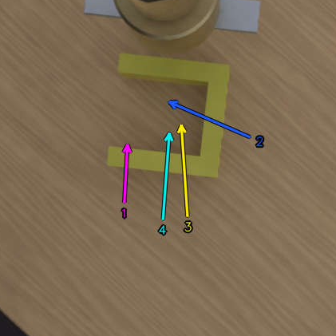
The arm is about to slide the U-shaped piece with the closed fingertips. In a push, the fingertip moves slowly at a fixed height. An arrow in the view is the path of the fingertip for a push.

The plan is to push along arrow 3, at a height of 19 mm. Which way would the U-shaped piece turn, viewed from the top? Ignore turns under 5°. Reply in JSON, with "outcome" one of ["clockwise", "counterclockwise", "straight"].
{"outcome": "straight"}
